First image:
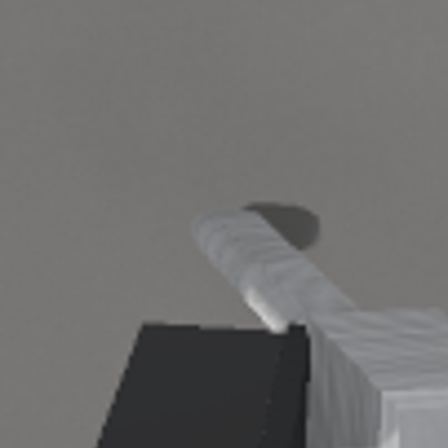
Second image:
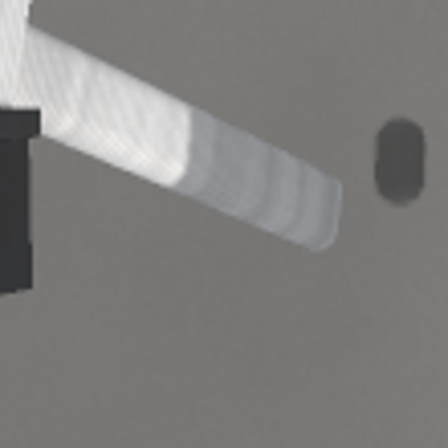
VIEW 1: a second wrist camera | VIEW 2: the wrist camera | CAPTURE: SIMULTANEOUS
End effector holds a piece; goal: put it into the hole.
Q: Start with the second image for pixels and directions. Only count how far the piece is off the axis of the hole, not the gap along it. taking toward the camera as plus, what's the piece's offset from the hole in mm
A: -5 mm
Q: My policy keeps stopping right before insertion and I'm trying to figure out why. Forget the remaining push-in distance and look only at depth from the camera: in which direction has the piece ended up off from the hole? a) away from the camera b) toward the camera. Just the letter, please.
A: a
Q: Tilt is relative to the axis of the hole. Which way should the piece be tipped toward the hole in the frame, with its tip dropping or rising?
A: rising
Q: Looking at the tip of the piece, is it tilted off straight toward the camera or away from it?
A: Toward
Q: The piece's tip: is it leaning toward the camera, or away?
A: toward
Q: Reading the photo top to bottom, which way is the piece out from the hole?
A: Toward the bottom
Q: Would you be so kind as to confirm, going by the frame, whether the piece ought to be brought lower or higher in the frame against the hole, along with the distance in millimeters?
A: Higher, 3 mm
